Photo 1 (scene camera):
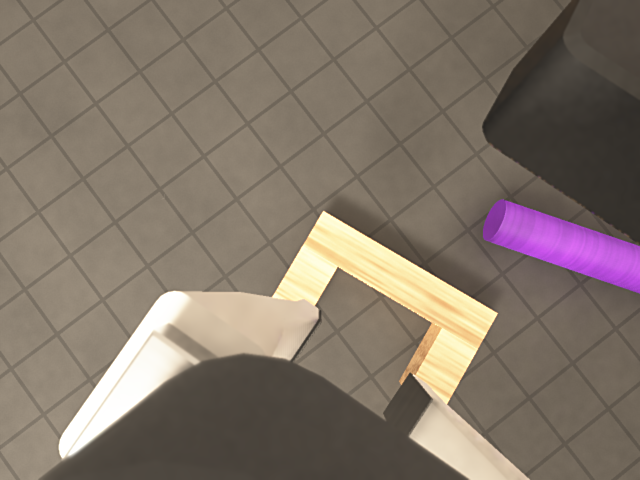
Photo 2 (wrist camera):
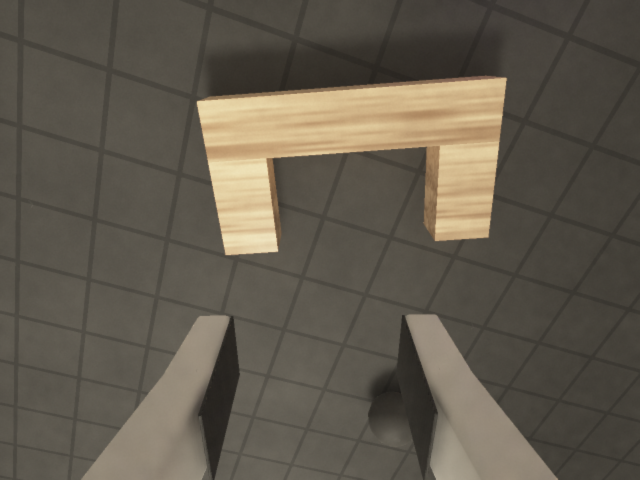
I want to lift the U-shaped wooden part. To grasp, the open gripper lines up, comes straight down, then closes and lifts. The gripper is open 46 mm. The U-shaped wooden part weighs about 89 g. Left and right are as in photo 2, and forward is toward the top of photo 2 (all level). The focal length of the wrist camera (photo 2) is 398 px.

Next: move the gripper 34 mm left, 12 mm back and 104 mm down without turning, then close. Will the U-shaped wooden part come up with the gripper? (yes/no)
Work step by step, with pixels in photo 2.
Open fingertips: [209, 236] and [296, 236]
Their height above the table: 14 mm
Way in: clear.
The fingers overlap it by 10 mm from their tips.
Width at the pads: 27 mm
Once gripped, the pads press on it head-on.
Weight: about 89 g
Center of mass: [350, 151], 68 mm horizontally from the middle of where it's gripped
The pads can hold that.
Answer: yes

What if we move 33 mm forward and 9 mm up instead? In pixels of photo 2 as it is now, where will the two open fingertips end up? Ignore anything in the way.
[216, 256] and [418, 254]
